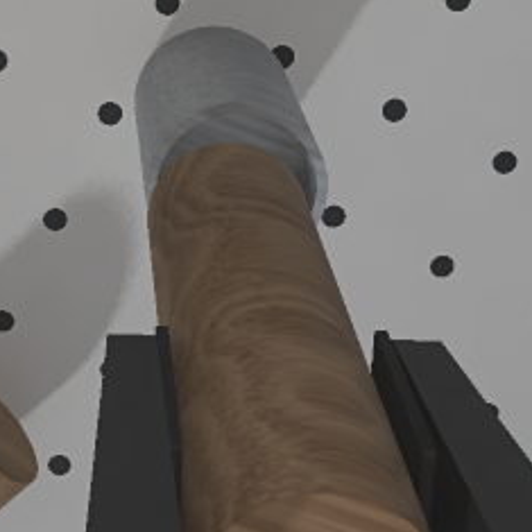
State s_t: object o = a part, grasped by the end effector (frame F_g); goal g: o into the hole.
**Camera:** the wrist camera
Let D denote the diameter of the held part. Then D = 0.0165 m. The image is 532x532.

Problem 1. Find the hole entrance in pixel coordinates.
[236, 189]

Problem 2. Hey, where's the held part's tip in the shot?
[226, 217]

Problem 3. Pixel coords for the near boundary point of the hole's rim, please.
[217, 116]

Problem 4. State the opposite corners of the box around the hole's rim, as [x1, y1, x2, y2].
[156, 113, 316, 262]

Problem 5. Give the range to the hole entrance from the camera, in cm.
16.4 cm

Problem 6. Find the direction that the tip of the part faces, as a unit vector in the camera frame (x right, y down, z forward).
[0.01, -0.28, 0.96]

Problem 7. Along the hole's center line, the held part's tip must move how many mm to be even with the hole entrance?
6.2 mm

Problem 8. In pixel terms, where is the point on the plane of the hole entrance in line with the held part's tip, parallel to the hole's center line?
[221, 195]

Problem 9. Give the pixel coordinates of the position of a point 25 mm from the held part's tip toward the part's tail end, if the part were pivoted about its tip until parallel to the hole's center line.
[255, 330]

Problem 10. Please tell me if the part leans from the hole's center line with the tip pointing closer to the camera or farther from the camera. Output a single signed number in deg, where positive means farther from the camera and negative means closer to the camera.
0
